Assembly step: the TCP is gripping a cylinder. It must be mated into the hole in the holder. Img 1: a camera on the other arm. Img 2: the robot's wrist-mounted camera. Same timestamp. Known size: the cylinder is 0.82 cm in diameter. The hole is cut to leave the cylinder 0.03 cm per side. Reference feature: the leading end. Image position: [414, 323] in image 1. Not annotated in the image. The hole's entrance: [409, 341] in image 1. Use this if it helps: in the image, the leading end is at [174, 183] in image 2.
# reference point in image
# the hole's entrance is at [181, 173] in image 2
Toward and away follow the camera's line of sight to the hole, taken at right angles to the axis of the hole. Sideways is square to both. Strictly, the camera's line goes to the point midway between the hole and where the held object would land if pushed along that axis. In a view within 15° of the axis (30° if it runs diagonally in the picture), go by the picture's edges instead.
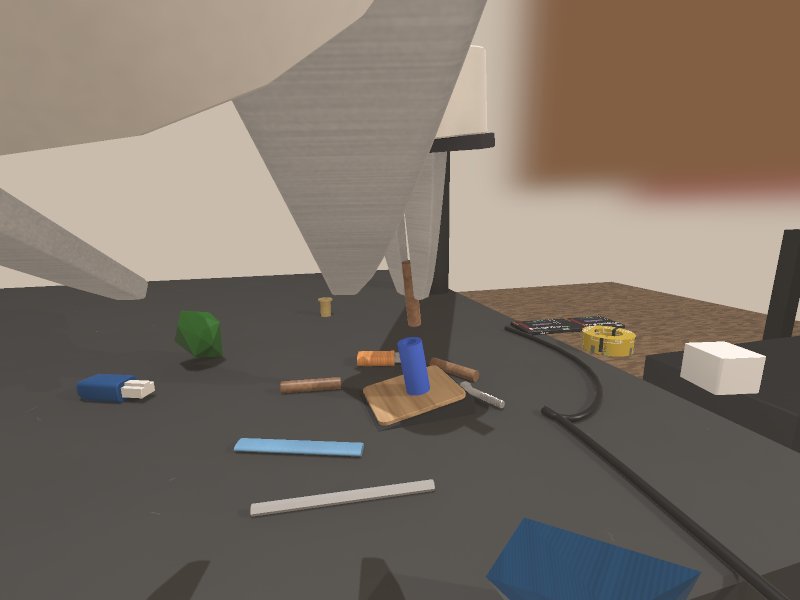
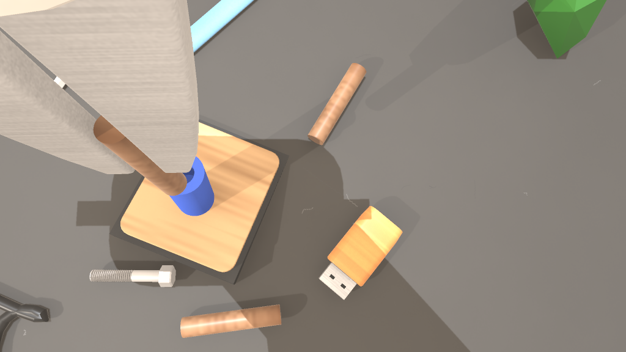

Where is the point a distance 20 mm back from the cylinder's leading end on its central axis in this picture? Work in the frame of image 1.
[411, 294]
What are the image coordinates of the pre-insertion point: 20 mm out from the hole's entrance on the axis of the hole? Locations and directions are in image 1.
[403, 312]
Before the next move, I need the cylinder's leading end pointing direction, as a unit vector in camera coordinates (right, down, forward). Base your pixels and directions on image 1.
[0.10, 0.92, 0.37]
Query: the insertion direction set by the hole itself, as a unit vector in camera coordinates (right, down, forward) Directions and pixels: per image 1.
[0.18, 0.95, 0.27]
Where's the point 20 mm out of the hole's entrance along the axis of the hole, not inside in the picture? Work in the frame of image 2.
[169, 151]
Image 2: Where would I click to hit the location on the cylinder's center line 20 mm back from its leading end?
[149, 160]
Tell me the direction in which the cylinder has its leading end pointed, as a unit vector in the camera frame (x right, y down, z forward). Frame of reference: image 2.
[0.00, 0.32, 0.95]
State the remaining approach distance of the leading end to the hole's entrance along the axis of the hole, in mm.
9.7 mm
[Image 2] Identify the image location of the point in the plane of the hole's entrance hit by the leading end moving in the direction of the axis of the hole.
[179, 191]
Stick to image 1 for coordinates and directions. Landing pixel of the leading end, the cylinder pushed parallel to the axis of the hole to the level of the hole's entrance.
[417, 337]
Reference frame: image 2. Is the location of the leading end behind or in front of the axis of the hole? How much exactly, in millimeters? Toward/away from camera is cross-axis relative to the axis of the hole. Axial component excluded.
5.6 mm in front
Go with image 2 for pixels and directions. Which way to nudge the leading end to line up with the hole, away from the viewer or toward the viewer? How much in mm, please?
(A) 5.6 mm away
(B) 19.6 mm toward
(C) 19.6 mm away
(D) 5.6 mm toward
A
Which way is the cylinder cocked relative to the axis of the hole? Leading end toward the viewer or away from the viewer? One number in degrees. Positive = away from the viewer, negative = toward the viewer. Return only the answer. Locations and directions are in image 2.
-5
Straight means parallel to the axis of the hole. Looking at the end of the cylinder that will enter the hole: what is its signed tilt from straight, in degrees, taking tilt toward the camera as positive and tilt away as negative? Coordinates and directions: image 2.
5°
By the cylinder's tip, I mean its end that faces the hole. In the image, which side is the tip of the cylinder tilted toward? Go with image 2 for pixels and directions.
Right
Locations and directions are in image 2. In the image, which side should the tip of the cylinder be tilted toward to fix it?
Left
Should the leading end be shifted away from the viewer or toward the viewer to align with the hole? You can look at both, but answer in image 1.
toward
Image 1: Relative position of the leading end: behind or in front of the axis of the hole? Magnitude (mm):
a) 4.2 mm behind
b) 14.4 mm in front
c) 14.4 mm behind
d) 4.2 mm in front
a
